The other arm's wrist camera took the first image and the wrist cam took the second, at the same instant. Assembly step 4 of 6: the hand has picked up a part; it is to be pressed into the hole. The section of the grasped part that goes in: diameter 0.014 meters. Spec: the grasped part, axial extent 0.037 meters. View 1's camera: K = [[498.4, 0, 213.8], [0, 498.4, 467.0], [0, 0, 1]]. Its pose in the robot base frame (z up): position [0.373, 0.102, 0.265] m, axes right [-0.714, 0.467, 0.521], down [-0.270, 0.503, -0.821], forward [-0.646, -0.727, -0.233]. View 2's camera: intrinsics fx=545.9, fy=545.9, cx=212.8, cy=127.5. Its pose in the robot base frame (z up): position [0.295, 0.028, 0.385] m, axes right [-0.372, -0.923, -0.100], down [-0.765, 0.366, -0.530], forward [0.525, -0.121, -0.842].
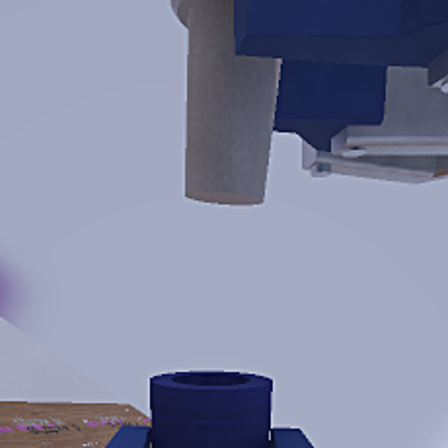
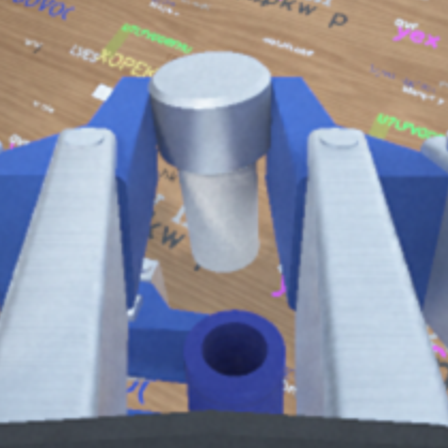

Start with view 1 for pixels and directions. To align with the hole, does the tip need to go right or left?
left

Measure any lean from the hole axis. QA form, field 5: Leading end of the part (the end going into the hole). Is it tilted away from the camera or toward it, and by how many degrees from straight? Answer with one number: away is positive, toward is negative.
2.3°

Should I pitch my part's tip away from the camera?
No.

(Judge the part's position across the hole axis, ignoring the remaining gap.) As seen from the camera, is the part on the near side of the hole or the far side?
near
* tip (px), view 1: x=224, y=199
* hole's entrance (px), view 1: x=211, y=379
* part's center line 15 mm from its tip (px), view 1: x=232, y=88
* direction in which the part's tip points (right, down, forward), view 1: [-0.07, 0.93, 0.35]
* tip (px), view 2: x=225, y=247
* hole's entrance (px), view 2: x=234, y=348
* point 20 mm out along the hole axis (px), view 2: x=233, y=278
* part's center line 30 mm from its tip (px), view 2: x=212, y=111
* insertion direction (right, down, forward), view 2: [0.03, 0.89, 0.46]
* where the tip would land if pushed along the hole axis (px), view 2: x=228, y=354
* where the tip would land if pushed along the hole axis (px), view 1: x=221, y=380
